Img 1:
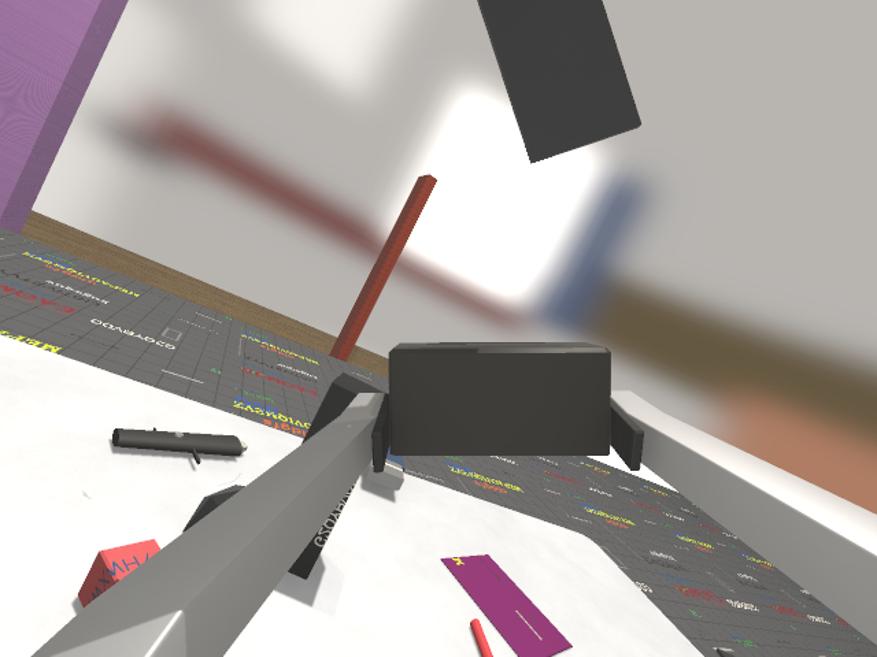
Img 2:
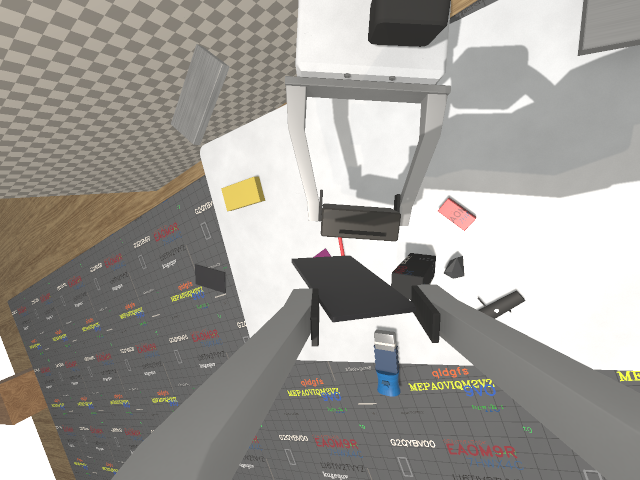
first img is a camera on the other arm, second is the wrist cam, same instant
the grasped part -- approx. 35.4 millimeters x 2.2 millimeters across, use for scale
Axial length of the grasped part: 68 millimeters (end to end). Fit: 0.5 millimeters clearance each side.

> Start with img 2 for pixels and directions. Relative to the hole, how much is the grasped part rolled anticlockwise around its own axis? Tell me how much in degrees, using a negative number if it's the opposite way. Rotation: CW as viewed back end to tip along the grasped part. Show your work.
Across its tip, its midline runs from (291, 260) to (349, 256)
Matched to the hole, that would run from (291, 259) to (349, 257)
So it's rolled about 2° anticlockwise
So: 2
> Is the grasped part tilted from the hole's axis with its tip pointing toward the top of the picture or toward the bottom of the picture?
up
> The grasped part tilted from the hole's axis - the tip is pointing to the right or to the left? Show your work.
Tip at (321, 258)
50 mm back along its center line: (357, 294)
If it were straight, that would be at (320, 293)
The difference has a component of 36.9 px to the right
At about 2.37 px/mm, that's 36.9 / 2.37 = 15.6 mm
Its back end leans asin(15.6 / 50) = 18° that way, so its tip points to the left
So: left
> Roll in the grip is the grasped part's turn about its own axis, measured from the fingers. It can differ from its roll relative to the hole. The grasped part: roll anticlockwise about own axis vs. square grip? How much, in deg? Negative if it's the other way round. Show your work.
Across its tip, its midline runs from (291, 260) to (349, 256)
Square in the fingers, that would run from (291, 262) to (349, 254)
So it's rolled about 5° clockwise
So: -5
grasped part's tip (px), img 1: (585, 144)
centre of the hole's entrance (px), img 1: (485, 343)
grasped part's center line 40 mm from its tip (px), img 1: (545, 19)
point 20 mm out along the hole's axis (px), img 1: (485, 278)
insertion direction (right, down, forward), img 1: [0.01, 1.00, 0.05]
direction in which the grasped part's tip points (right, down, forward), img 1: [0.32, 0.95, 0.03]
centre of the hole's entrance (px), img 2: (362, 233)
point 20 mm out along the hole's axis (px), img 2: (366, 238)
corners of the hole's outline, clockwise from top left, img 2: (339, 229), (386, 232), (386, 236), (339, 233)
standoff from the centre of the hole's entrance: 61.1 mm
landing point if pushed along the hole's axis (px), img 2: (321, 235)
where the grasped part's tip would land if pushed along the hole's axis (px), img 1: (583, 341)
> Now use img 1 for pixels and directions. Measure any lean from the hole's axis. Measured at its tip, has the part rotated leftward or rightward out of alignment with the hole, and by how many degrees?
Rightward, 18°
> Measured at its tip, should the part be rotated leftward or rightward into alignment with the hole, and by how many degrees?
Leftward, 18°
